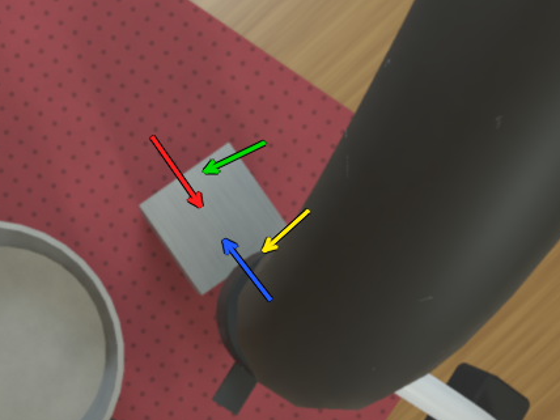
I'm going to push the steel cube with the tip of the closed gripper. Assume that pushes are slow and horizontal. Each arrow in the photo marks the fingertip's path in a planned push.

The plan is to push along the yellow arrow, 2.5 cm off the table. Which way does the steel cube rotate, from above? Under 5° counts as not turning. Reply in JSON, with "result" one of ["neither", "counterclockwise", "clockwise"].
{"result": "clockwise"}
